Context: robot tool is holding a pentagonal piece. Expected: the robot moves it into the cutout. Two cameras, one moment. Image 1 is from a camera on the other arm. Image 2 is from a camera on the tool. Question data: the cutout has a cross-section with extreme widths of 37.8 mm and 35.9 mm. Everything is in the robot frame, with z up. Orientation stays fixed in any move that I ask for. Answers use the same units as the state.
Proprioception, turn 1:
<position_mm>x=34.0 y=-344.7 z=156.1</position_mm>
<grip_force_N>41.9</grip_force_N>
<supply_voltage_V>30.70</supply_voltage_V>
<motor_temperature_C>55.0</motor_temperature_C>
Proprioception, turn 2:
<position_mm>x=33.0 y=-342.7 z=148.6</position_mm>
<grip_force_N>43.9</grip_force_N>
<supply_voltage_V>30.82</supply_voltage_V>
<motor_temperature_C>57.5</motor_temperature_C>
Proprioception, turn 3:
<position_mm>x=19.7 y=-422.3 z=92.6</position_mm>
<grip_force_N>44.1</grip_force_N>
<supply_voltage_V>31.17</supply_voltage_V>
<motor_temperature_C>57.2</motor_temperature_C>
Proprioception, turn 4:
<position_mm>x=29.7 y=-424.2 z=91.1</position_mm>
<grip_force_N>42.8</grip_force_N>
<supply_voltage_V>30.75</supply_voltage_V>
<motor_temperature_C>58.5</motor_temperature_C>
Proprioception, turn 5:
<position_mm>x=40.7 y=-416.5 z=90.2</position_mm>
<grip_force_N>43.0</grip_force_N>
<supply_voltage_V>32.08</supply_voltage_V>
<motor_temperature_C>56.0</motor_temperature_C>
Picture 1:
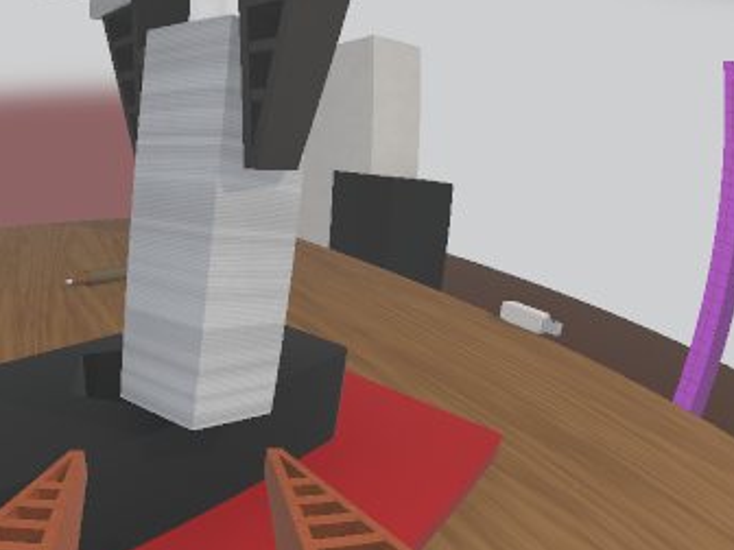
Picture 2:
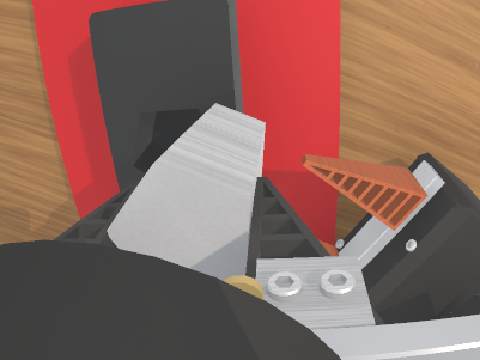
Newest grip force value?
43.0 N
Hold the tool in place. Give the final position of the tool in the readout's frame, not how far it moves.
x=40.7 y=-416.5 z=90.2
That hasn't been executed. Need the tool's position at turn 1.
x=34.0 y=-344.7 z=156.1
